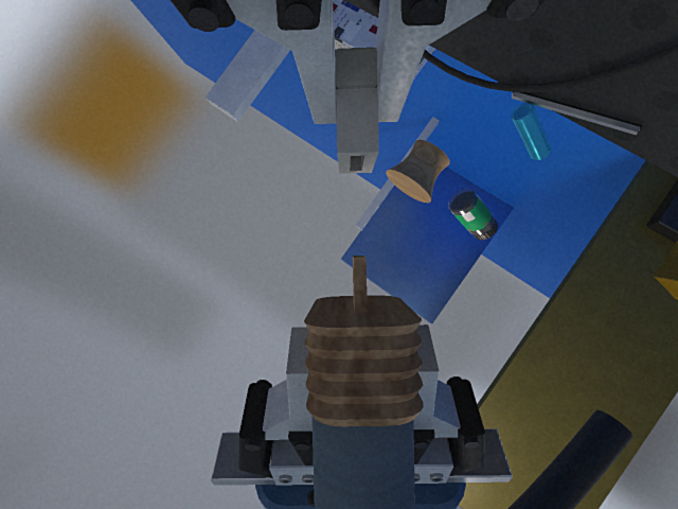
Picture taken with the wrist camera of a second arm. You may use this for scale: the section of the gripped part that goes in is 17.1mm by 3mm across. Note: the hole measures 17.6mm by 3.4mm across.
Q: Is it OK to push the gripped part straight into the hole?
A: Yes. It's lined up and straight, so slide it straight in.
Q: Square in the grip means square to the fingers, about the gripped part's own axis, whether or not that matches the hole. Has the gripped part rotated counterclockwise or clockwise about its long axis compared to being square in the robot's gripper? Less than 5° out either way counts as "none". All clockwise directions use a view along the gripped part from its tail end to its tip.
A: none
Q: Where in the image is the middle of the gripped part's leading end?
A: (358, 256)
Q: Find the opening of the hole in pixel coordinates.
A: (356, 164)
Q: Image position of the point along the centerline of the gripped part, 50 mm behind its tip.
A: (362, 445)
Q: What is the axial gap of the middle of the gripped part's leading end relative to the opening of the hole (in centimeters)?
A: 2.41 cm
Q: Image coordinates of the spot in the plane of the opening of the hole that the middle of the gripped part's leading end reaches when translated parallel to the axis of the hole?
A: (356, 164)
